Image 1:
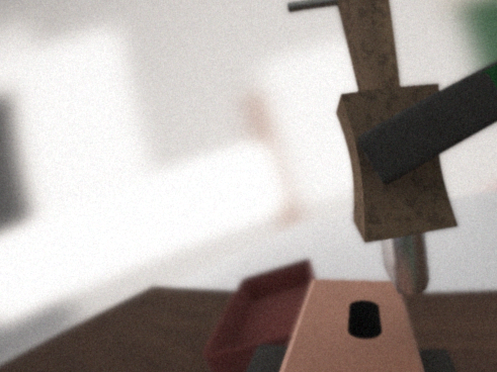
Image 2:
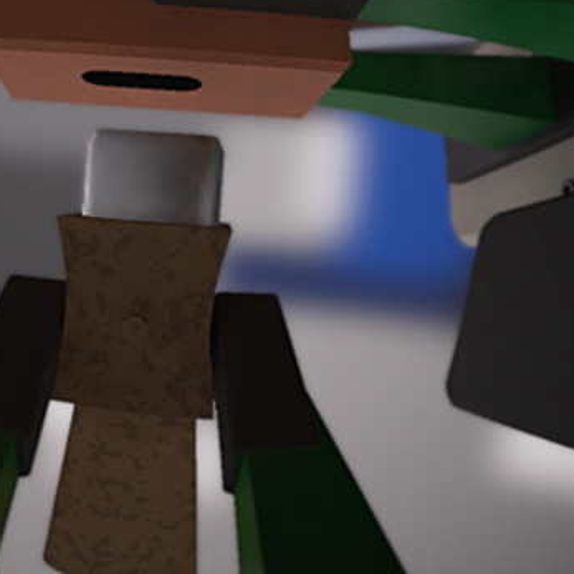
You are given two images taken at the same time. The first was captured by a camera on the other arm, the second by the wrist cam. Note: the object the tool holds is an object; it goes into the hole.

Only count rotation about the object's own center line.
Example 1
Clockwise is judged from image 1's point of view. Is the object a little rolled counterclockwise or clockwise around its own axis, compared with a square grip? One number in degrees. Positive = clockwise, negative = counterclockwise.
-6
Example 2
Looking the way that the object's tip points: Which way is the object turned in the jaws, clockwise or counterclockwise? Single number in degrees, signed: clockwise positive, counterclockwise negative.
-6
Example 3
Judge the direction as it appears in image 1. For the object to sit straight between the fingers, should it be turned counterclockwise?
no
